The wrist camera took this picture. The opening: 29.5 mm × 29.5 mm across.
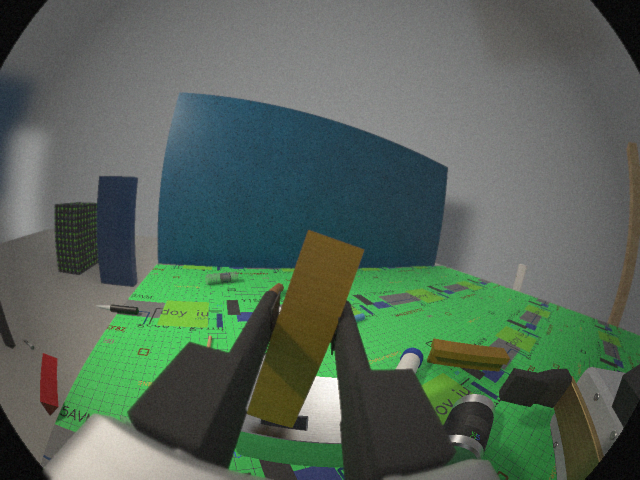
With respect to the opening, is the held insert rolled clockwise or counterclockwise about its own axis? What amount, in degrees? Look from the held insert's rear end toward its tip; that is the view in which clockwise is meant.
1° counterclockwise
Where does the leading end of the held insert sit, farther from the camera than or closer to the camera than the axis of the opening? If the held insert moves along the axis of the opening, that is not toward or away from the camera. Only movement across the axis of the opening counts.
Closer
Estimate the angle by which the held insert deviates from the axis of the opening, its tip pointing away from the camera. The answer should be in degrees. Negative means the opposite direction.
-10
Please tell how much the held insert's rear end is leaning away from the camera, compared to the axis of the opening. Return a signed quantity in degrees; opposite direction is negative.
10
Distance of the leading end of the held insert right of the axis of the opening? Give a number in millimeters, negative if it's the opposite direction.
-9
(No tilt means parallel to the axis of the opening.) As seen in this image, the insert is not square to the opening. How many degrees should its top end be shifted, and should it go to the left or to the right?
13 degrees, to the left
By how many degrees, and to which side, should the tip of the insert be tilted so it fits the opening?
13° to the right
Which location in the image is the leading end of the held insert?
(272, 407)
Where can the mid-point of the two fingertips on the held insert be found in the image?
(305, 312)
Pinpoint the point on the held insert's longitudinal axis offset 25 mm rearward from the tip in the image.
(282, 380)
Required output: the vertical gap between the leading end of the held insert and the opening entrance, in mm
8
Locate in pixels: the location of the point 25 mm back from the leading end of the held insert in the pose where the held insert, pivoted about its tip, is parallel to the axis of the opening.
(272, 383)
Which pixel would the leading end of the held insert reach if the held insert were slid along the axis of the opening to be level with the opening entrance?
(272, 414)
